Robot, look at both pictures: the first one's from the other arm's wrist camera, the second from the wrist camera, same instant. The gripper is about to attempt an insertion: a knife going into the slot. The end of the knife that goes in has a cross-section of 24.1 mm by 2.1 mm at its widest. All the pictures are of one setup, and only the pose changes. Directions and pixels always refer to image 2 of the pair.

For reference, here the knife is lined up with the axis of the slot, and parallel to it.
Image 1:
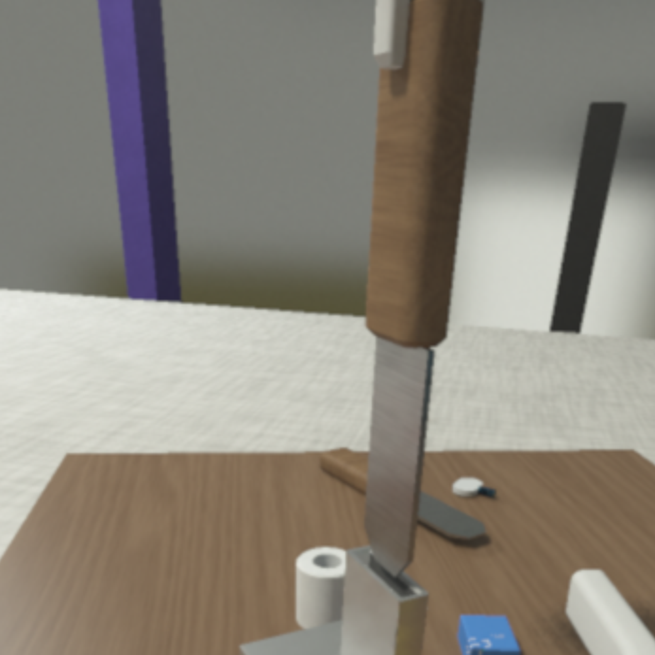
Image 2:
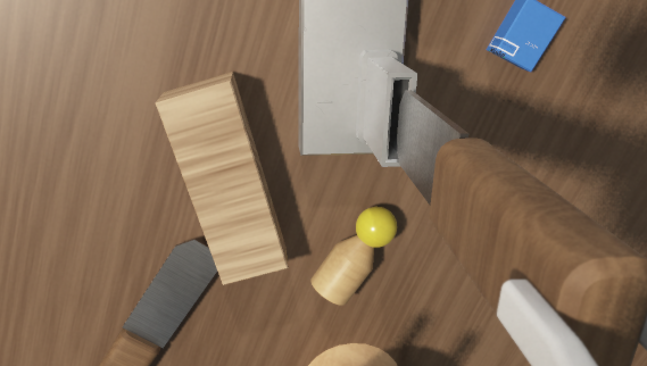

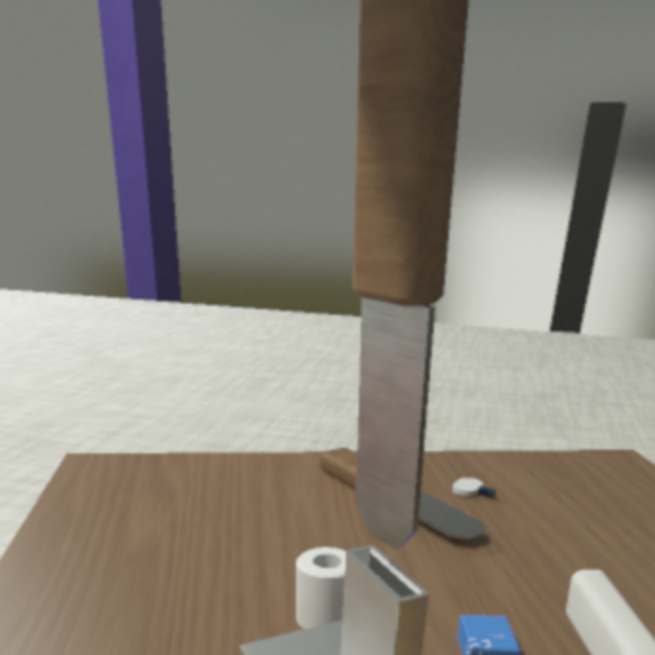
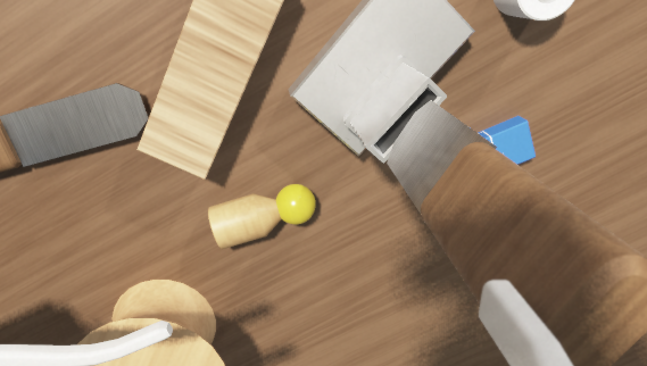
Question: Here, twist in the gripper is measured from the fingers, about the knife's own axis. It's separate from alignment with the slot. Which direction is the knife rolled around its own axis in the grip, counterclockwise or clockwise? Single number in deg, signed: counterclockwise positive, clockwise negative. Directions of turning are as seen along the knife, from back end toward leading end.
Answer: -32

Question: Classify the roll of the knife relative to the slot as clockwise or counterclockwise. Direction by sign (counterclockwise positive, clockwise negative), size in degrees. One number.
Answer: 10

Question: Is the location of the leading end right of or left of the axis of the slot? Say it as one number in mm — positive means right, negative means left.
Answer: -2.6

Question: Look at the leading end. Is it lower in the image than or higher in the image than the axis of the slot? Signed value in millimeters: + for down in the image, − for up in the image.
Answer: -0.3

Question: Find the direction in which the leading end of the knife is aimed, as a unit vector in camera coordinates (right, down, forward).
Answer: [-0.01, -0.45, 0.89]

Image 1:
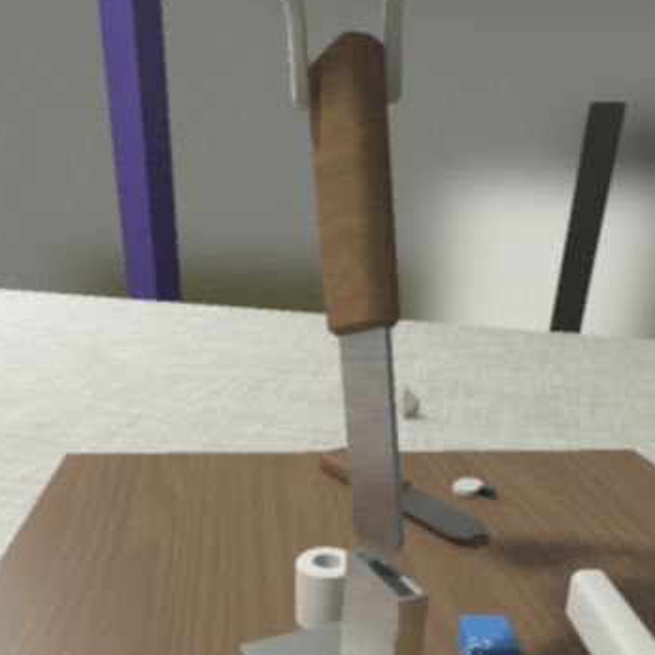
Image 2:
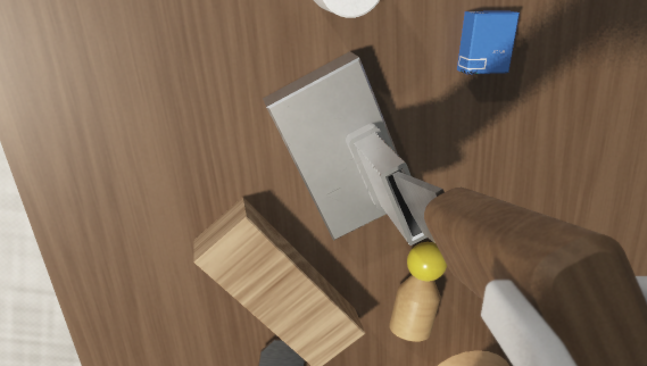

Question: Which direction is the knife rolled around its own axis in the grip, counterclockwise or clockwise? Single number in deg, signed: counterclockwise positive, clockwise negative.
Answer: 29

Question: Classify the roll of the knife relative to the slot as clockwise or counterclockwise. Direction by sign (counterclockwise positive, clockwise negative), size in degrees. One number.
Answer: 3

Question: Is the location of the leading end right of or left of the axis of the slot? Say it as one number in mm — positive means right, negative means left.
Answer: -1.5

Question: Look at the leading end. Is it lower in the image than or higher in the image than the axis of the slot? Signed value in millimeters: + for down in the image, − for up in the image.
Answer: -2.7

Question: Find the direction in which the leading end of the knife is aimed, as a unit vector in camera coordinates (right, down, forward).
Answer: [0.01, -0.25, 0.97]

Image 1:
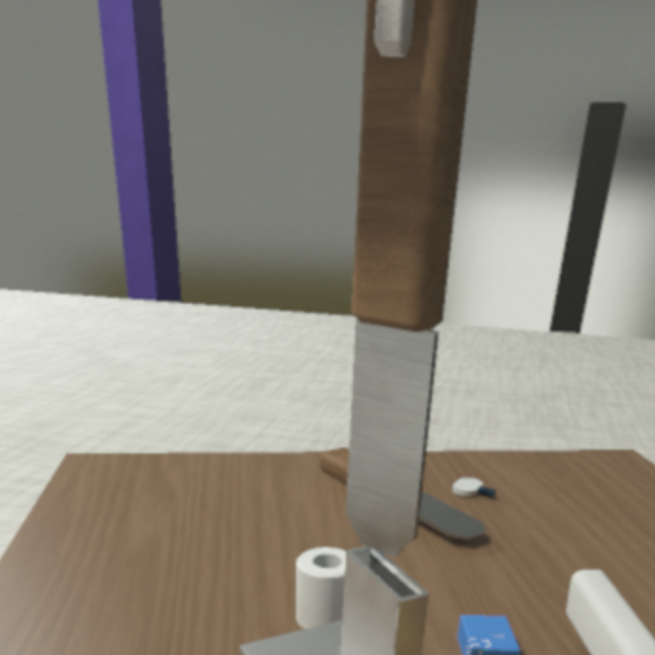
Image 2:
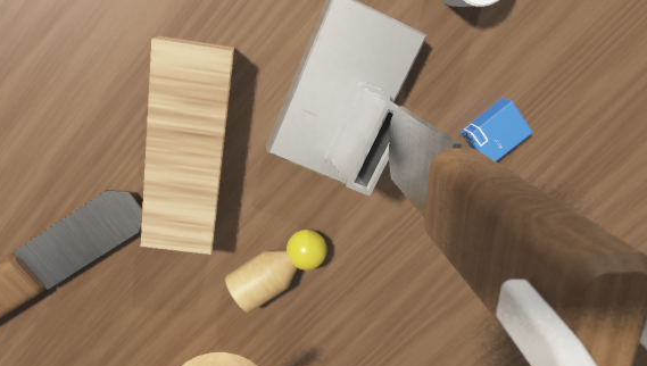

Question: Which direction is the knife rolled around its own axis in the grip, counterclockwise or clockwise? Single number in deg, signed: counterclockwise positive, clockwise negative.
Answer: 0

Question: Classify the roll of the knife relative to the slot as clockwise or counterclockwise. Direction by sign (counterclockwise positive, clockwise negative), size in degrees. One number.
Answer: 24

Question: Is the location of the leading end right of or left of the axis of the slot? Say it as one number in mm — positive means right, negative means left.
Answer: 3.4

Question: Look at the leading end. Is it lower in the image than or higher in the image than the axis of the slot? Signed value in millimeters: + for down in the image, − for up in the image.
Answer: -5.3

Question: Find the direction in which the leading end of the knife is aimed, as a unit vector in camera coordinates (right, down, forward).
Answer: [-0.05, -0.42, 0.91]

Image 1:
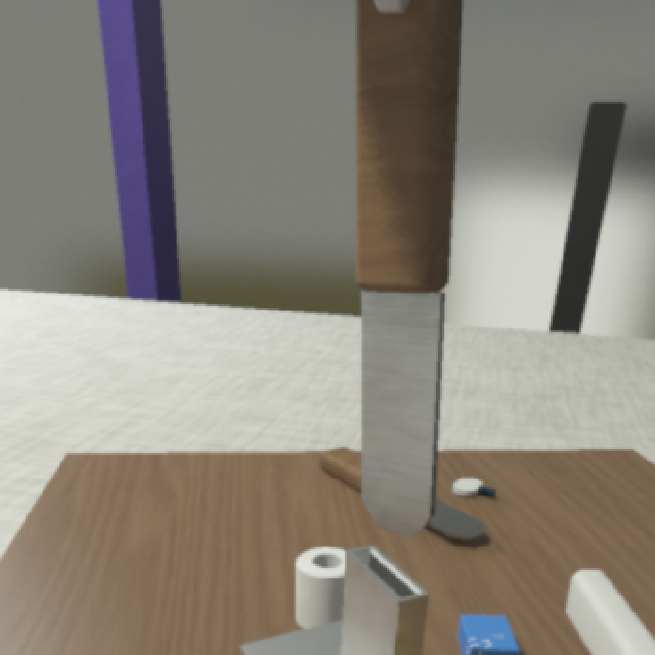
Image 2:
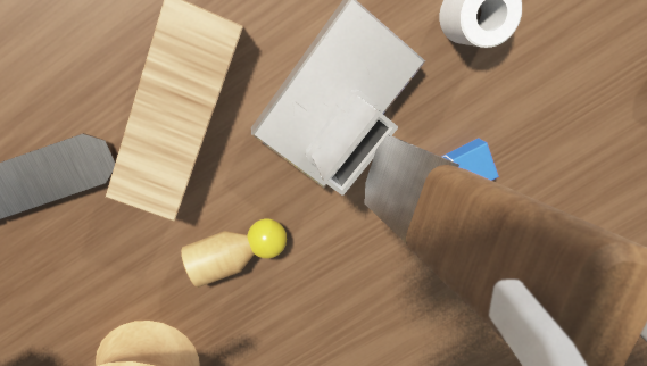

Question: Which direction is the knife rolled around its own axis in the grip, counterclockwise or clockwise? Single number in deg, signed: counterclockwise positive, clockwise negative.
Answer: -16

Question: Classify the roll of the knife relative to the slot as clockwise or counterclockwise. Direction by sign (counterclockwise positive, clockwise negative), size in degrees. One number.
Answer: 21

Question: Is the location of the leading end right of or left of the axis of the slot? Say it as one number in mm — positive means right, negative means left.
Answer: 2.1

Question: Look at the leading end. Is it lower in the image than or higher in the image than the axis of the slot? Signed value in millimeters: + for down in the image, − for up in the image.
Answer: 1.5

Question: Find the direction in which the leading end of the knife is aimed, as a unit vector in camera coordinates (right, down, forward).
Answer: [-0.10, -0.34, 0.93]
